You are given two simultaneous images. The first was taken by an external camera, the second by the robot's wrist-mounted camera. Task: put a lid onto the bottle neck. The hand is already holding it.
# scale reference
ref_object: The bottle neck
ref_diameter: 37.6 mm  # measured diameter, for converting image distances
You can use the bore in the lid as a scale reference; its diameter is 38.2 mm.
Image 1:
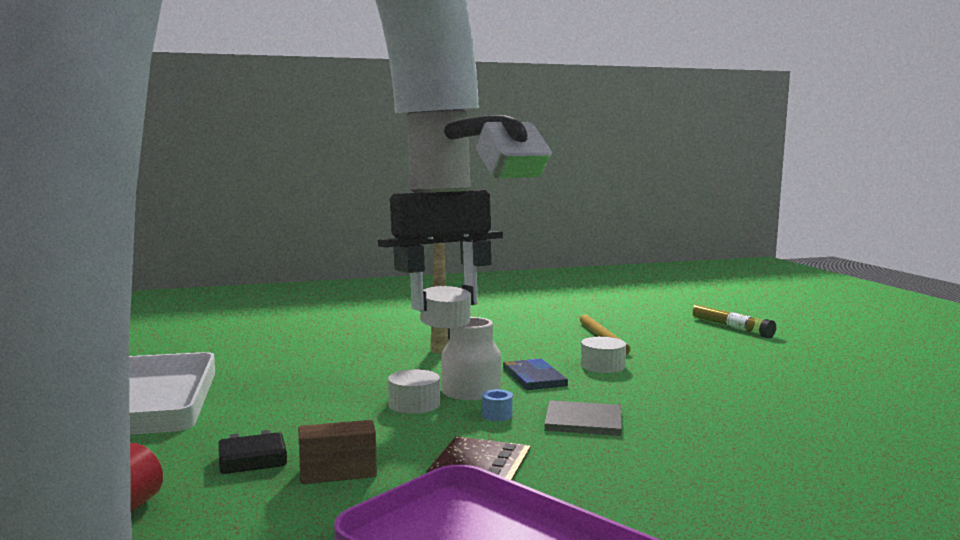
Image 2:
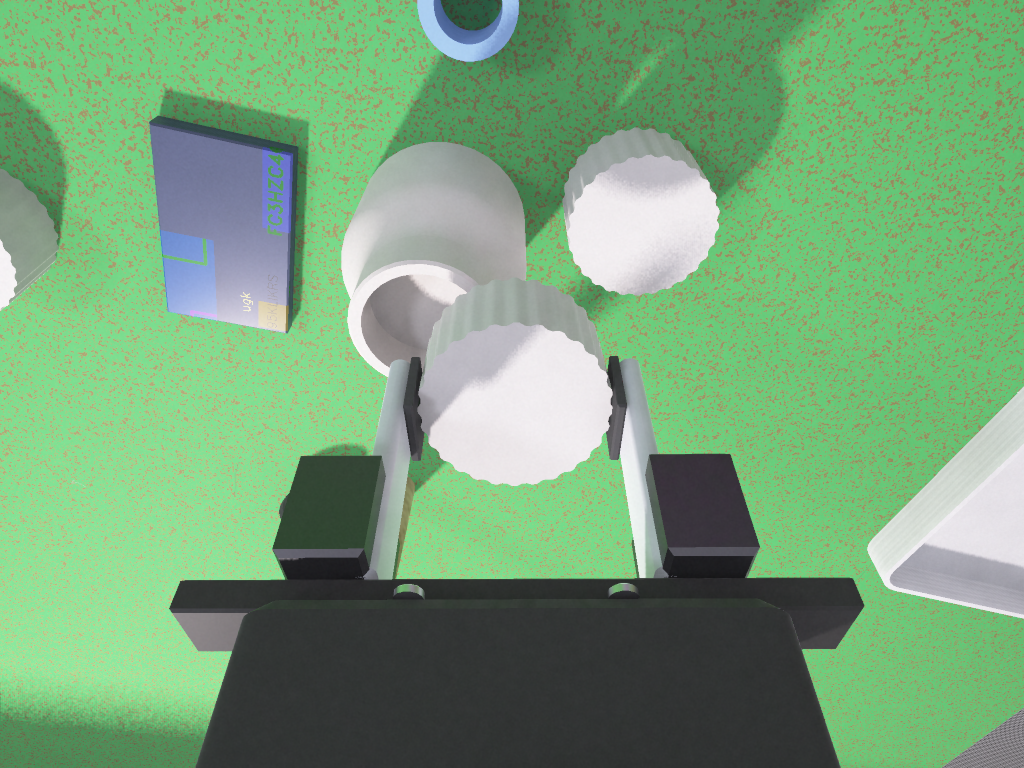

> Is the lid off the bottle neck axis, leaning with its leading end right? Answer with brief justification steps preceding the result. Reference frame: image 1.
Leading end at (445, 319)
20 mm back along its center line: (445, 297)
If it were straight, that would be at (445, 297)
The difference has a component of 0.9 px right
At about 1.16 px/mm, that's 0.9 / 1.16 = 0.8 mm
Its rear end leans asin(0.8 / 20) = 2° that way, so its leading end points left
Answer: no
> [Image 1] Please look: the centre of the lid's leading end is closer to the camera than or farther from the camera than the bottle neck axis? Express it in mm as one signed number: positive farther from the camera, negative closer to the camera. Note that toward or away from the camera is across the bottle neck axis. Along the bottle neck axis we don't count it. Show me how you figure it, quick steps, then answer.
Image 1: leading end at (445, 319), bottle neck at (471, 322)
Image 2: leading end at (514, 358), bottle neck at (423, 329)
Let g be the gap along the axis, d the offset away from image 1's camera, and s the offset to the right in image 1
s ≈ -22.9 mm
In image 1 it looks 2.0 mm out along the axis: 0.97 g + 0.25 d = 2.0
In image 2 it looks 2.6 mm out along the axis: 0.56 g + 0.81 d - 0.21 s = 2.6
Solving: g = 3.4 mm, d = -5.1 mm
Answer: -5.1
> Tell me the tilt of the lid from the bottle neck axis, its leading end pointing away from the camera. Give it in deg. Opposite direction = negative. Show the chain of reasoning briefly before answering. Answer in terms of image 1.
If it were straight, the lid would be seen about 76° from end-on
It's seen about 70° from end-on
Its rear end leans 76 - 70 = 6° closer to the camera, so its leading end points farther from the camera
Answer: 6
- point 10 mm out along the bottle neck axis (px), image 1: (471, 310)
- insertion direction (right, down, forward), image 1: [-0.01, 0.98, 0.19]
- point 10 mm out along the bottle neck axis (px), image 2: (418, 352)
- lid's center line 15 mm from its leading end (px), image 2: (514, 389)
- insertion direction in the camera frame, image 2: [0.00, -0.61, 0.79]
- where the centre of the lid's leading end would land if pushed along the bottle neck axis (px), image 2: (514, 349)
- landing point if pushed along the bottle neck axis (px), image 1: (445, 323)
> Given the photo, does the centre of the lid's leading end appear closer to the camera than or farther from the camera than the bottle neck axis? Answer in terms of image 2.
farther
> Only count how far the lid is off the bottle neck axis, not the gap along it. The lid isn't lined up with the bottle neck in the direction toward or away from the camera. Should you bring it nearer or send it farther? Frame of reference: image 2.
Nearer
